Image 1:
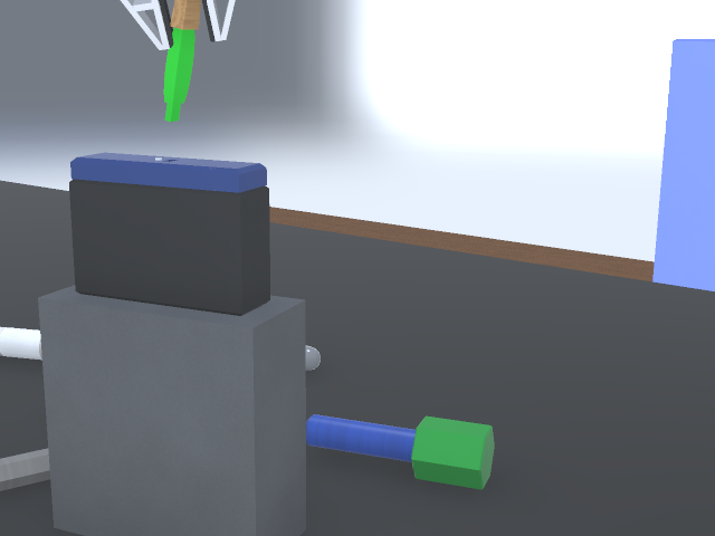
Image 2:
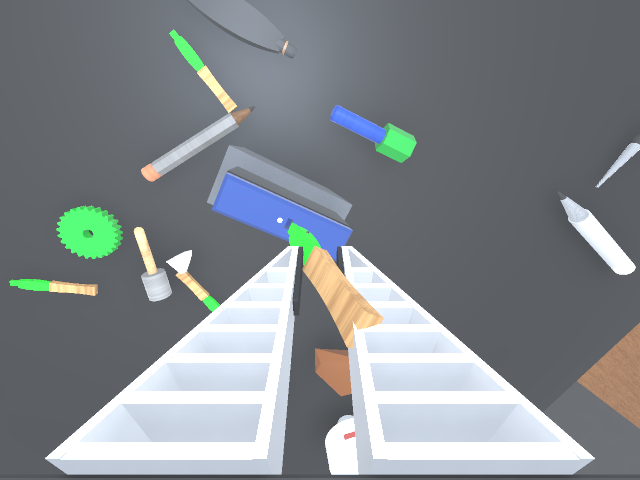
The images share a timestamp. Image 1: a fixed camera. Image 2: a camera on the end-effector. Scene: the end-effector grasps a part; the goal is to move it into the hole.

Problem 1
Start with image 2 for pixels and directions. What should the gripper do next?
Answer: Tilt the part's back end 10 deg left and 6 deg up in the image, pivoting on its leading end. Move the part 0.6 mm left and 1.3 mm down in the image. Then push it straight in.
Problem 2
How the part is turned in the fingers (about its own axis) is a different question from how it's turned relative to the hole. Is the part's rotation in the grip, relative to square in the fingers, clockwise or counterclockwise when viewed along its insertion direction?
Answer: Clockwise
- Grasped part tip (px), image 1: (171, 120)
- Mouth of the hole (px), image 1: (170, 160)
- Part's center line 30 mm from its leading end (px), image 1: (186, 13)
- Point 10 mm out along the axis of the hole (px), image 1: (169, 125)
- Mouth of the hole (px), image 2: (288, 223)
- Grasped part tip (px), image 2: (292, 227)
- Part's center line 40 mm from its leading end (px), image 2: (332, 286)
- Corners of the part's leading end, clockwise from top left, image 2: (292, 222), (296, 224), (291, 233), (287, 231)
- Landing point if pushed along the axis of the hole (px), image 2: (290, 220)
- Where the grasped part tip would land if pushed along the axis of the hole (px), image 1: (173, 159)
